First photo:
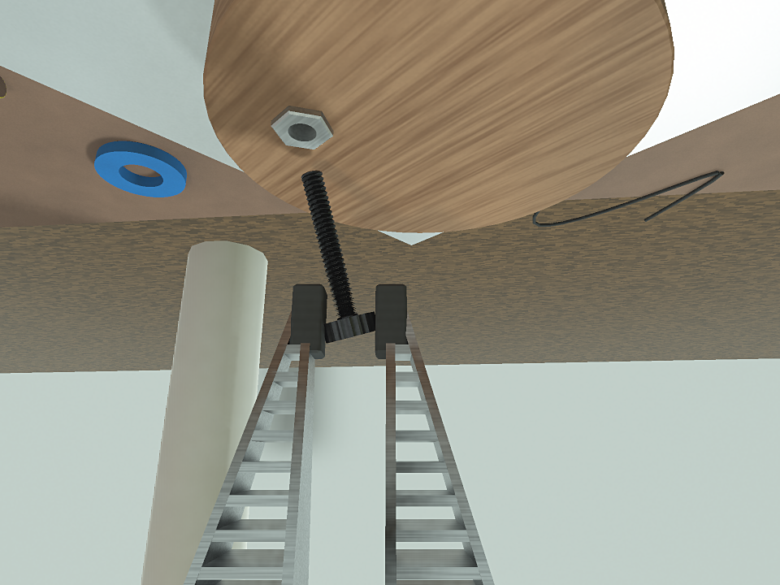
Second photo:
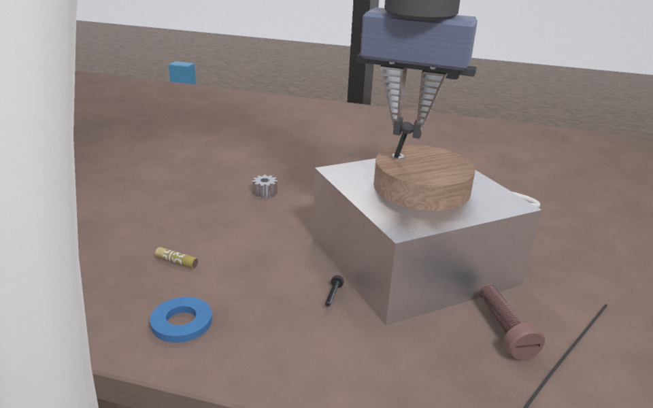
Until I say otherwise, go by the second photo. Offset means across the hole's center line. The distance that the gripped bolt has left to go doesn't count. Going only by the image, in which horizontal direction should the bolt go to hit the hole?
Rightward
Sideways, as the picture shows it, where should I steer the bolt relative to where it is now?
Further right
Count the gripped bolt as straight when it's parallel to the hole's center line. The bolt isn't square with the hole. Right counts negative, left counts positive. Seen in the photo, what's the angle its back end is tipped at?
-11.3°
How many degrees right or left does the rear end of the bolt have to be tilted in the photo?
11.3° left.
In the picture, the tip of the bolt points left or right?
left
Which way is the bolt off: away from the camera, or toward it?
toward
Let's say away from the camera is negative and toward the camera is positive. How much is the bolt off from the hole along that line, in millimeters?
+11 mm
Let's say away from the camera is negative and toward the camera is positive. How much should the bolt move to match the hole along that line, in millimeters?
-11 mm
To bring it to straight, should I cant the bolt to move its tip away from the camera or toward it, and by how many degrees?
Tip toward the camera, 18.2°
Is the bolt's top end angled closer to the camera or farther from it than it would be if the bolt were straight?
It's angled closer to the camera.
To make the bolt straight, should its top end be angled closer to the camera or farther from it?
It should be angled farther from the camera.
